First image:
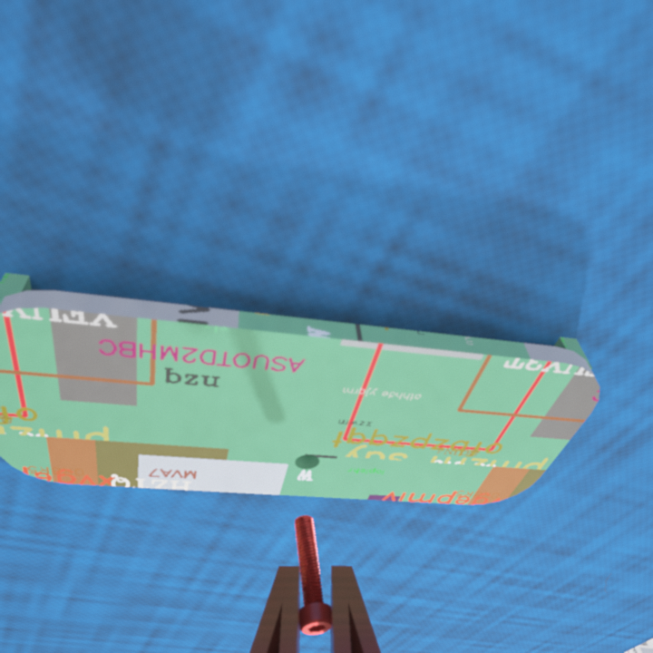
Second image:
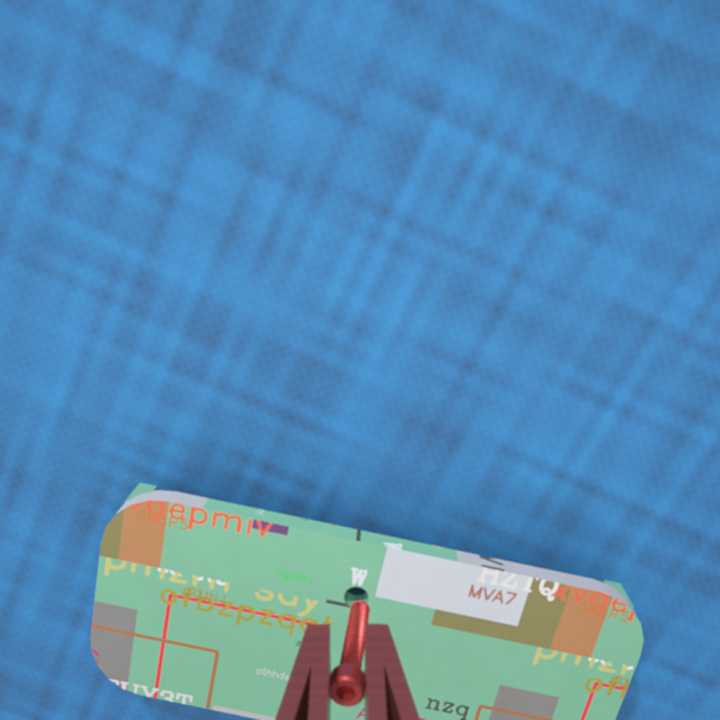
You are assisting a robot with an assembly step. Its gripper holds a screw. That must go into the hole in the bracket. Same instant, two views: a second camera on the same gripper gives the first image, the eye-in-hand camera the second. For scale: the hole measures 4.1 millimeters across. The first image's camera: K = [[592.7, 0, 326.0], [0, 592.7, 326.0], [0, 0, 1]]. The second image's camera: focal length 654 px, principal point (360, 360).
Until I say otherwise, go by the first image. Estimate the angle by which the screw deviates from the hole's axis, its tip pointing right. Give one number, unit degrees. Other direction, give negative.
-3.9

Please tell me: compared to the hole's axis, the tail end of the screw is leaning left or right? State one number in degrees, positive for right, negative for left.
3.9

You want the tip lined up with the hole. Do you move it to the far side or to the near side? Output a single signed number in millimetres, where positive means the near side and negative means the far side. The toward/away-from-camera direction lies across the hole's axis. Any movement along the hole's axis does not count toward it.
4

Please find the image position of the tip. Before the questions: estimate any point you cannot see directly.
(303, 519)

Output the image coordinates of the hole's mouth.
(307, 462)

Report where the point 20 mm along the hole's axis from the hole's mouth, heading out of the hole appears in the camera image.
(314, 583)

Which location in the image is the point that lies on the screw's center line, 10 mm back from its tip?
(311, 581)

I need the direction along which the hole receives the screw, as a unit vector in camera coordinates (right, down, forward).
[-0.07, -0.68, 0.73]

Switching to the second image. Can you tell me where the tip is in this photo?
(360, 608)

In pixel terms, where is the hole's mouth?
(356, 597)

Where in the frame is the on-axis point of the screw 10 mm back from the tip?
(352, 656)

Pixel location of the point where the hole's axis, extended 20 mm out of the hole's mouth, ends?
(348, 690)

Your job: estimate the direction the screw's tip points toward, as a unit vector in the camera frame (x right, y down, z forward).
[0.11, -0.28, 0.95]

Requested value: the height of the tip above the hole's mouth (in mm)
8

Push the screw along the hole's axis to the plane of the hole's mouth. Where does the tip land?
(362, 576)

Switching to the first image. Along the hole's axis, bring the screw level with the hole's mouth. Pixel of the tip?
(301, 475)

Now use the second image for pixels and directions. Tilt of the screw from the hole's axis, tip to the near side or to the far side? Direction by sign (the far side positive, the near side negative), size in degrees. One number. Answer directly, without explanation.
-0.9

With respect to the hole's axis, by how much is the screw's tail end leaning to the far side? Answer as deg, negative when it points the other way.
0.9
